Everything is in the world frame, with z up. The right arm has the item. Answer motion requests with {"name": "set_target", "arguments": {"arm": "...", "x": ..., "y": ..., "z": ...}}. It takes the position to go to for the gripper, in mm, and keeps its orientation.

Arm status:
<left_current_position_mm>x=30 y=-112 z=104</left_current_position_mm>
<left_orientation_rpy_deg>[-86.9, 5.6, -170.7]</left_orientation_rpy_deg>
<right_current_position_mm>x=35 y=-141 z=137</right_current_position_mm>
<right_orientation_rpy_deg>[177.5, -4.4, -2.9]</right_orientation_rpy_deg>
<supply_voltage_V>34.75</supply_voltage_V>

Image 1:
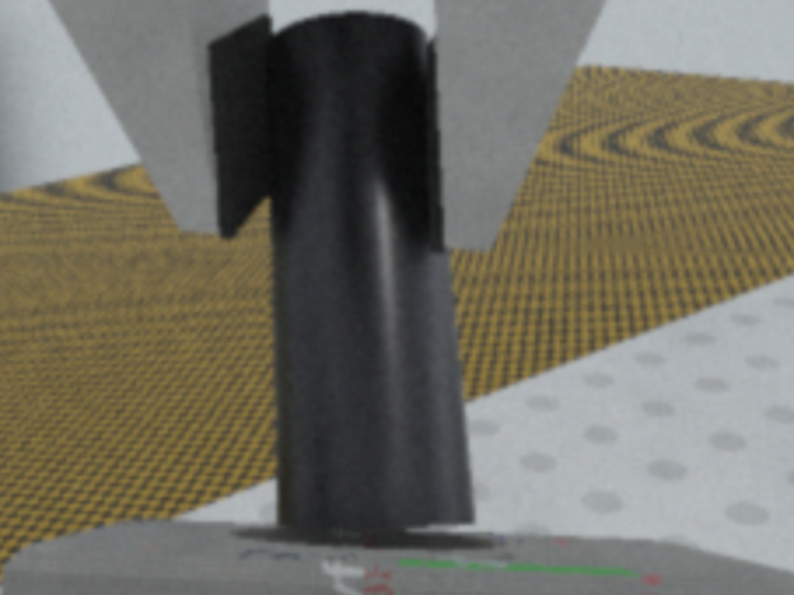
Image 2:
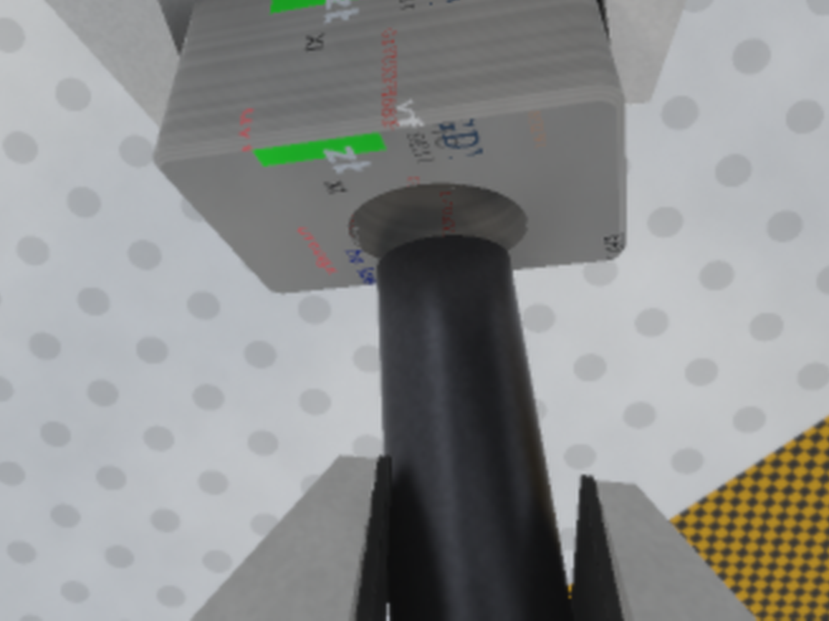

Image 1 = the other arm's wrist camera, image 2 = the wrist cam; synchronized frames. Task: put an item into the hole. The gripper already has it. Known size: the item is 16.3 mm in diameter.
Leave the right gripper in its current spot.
{"name": "set_target", "arguments": {"arm": "right", "x": 35, "y": -141, "z": 137}}
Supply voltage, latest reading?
34.75 V
